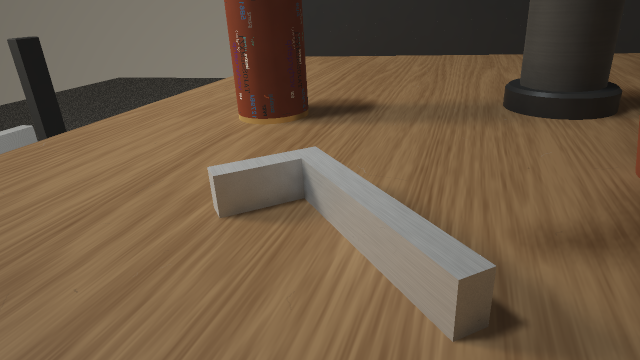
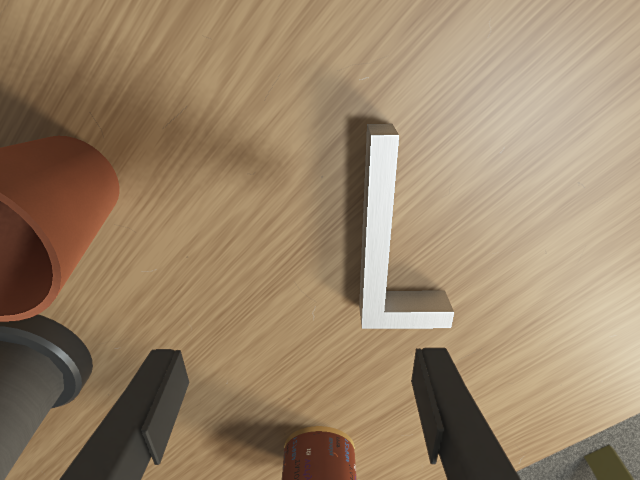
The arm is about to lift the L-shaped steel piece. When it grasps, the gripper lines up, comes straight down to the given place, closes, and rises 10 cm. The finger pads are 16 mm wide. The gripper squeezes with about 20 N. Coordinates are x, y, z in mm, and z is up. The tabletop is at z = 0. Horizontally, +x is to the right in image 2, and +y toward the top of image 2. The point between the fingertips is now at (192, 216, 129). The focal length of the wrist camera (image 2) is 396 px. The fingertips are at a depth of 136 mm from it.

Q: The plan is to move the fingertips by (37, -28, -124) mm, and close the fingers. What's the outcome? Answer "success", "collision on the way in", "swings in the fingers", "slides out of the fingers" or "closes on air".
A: success

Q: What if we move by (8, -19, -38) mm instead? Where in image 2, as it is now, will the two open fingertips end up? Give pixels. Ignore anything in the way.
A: (236, 329) and (409, 327)

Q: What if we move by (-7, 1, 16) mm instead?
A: (147, 405) and (401, 404)

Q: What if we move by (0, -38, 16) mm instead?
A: (190, 474) and (408, 474)
